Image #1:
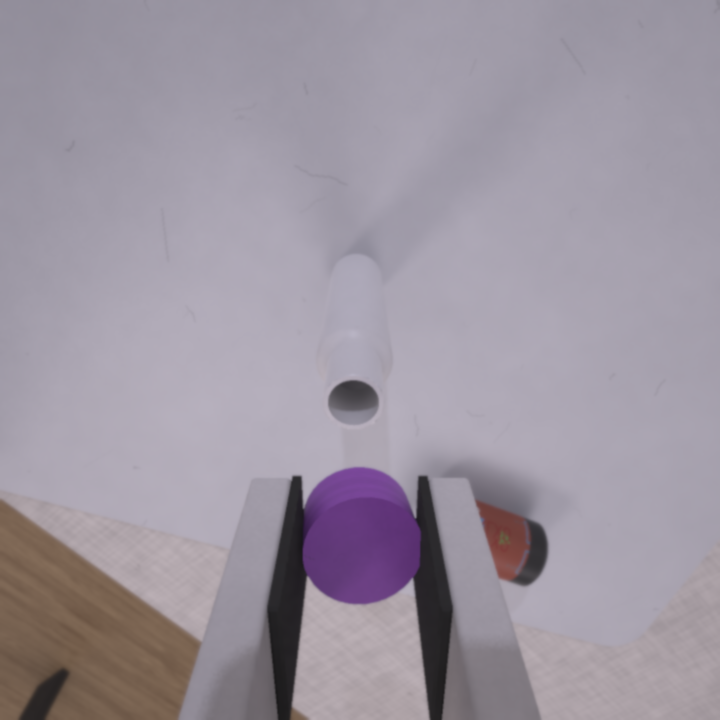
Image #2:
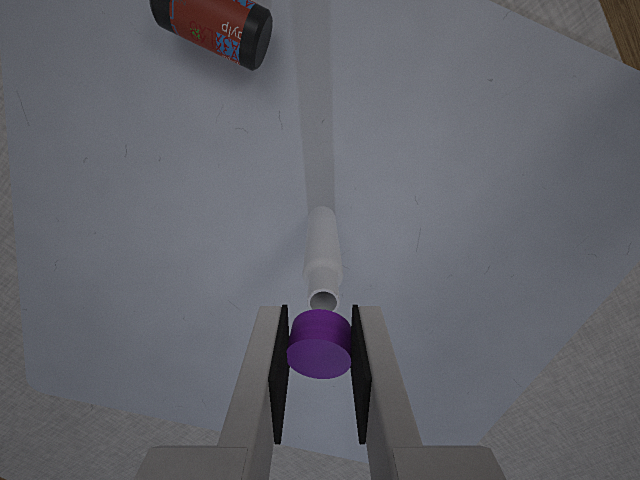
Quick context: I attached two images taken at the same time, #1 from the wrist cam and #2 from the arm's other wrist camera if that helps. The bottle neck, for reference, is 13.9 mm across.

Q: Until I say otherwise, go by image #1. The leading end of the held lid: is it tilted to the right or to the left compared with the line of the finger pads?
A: Left

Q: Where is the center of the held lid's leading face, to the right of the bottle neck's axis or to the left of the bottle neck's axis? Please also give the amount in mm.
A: Right, 1.0 mm

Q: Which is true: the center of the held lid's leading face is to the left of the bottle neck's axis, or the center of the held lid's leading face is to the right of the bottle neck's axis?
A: Right

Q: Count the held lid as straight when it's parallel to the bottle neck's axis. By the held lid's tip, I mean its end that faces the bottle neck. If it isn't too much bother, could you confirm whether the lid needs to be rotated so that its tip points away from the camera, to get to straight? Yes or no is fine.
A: No

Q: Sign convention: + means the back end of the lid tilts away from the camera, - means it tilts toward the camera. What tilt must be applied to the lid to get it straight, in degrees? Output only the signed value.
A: +10

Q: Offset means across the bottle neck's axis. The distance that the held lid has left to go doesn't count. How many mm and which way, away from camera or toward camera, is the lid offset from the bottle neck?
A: 8.8 mm away from the camera.

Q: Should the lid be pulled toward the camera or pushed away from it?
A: pulled
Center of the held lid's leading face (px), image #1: (356, 515)
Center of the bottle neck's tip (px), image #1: (353, 403)
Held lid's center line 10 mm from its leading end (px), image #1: (362, 547)
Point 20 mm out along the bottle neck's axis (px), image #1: (352, 454)
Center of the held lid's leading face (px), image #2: (321, 329)
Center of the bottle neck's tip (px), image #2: (323, 302)
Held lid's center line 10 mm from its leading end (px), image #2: (318, 356)
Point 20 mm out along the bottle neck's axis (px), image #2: (323, 336)
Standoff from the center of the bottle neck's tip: 26.5 mm
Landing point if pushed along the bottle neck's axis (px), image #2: (321, 285)
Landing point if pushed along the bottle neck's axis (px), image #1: (357, 437)
